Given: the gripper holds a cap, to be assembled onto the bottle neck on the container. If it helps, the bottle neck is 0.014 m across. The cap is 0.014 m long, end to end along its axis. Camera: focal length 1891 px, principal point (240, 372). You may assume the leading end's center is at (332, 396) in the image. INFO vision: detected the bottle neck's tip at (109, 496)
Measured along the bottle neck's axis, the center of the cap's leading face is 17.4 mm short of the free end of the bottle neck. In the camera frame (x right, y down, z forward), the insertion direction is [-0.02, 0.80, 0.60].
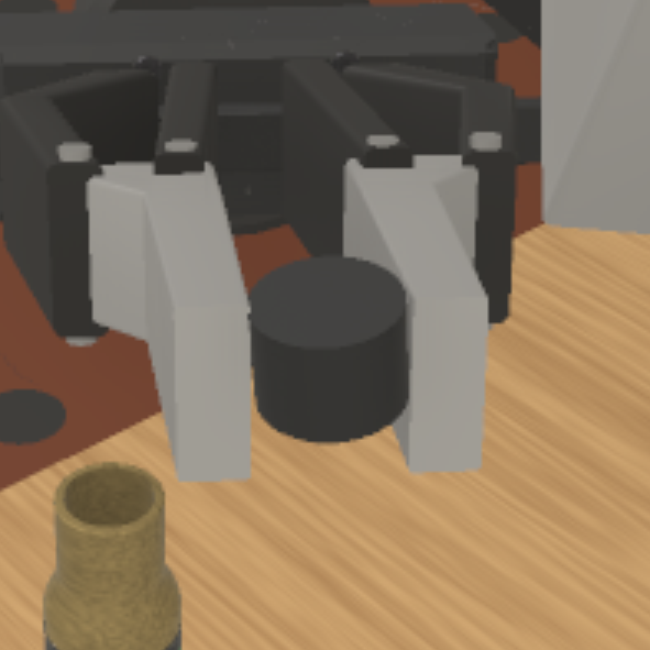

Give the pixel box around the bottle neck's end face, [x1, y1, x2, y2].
[53, 460, 164, 533]

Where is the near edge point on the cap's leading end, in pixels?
(335, 444)

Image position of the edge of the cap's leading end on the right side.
(409, 391)

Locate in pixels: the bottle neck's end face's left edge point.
(53, 495)

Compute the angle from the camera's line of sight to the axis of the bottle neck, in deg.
49

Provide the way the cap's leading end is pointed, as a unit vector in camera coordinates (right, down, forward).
[0.08, 0.79, 0.60]

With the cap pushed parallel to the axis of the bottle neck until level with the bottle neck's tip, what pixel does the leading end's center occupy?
(325, 505)

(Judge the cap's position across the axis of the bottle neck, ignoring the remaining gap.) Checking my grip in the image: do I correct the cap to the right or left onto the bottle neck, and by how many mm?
Left, 27.1 mm

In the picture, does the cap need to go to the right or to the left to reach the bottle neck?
It needs to go to the left.

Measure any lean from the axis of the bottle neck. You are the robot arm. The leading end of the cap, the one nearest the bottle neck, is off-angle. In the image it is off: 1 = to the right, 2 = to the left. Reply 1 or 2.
1

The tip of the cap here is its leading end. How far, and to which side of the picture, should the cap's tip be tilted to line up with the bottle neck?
6° to the left

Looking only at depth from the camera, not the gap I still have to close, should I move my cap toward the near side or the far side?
Toward the far side.

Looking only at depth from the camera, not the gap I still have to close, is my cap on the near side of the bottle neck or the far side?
It's on the near side.
